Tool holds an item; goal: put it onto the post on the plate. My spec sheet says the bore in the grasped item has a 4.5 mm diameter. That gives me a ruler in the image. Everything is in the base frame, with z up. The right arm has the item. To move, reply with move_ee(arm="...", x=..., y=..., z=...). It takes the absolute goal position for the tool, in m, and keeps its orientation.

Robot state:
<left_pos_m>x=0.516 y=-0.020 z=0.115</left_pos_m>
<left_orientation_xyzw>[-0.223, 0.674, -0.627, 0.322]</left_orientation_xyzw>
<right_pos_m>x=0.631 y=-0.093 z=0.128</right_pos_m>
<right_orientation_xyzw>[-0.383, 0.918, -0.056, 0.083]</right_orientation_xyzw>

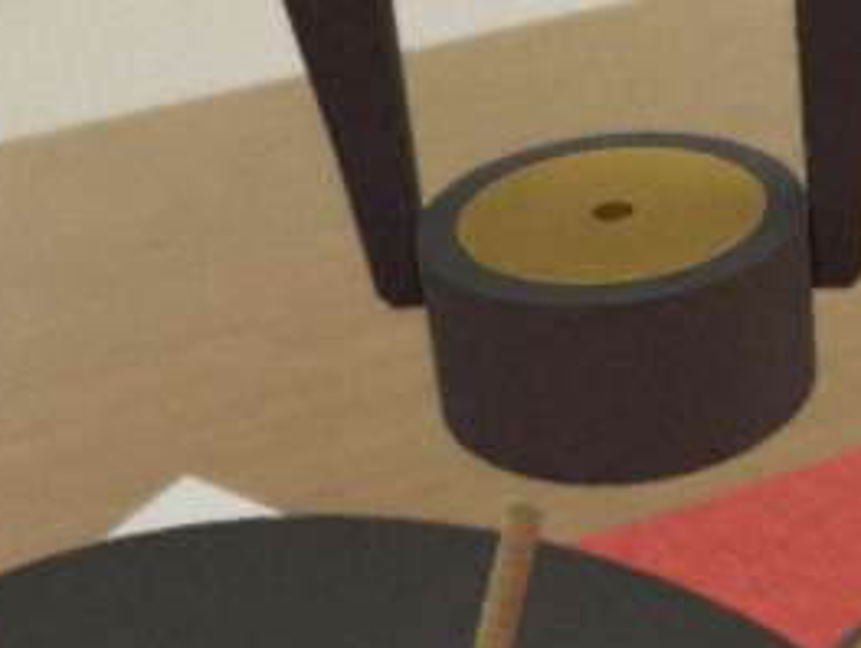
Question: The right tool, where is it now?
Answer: x=0.631 y=-0.093 z=0.128
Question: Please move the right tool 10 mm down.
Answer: move_ee(arm="right", x=0.631, y=-0.093, z=0.118)
